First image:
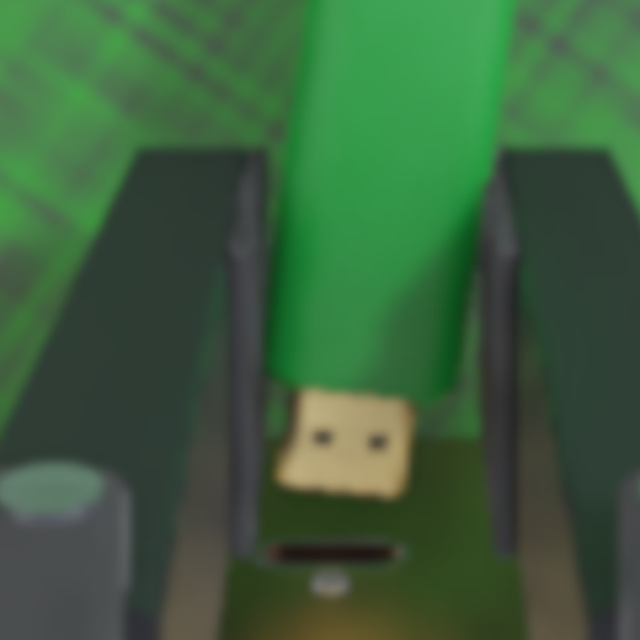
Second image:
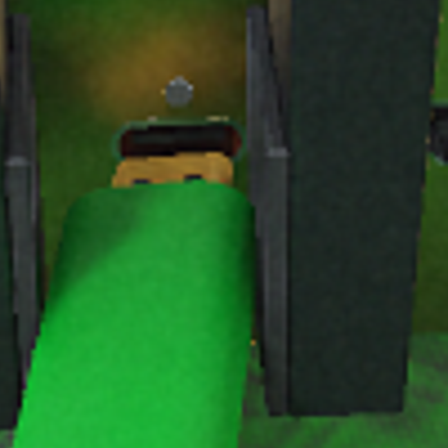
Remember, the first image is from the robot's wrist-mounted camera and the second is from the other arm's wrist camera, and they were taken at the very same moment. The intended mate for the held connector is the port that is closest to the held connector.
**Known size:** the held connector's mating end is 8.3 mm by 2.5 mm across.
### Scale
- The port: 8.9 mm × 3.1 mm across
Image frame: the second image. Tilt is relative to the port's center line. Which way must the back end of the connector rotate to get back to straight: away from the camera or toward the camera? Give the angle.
Toward the camera, 2.4°

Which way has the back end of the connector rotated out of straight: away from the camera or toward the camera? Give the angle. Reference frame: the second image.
Away from the camera, 2.4°

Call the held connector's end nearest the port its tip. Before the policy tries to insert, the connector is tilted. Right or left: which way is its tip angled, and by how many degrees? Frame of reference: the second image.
Right, 8.6 degrees

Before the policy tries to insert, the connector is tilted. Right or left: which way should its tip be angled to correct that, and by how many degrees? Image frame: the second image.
Left, 8.6 degrees

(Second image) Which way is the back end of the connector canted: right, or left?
It's canted left.

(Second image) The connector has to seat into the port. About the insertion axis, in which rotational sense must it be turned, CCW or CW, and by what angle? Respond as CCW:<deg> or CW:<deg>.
CW:8.4

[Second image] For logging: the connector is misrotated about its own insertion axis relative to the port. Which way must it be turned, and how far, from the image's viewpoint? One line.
clockwise 8.4 degrees

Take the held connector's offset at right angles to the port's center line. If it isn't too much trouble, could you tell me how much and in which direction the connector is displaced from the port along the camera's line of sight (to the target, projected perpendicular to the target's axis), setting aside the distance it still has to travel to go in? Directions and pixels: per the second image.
1.1 mm toward the camera

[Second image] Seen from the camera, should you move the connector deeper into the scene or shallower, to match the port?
Deeper

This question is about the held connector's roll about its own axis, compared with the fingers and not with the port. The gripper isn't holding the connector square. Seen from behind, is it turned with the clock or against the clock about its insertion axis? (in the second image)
It's turned against the clock.
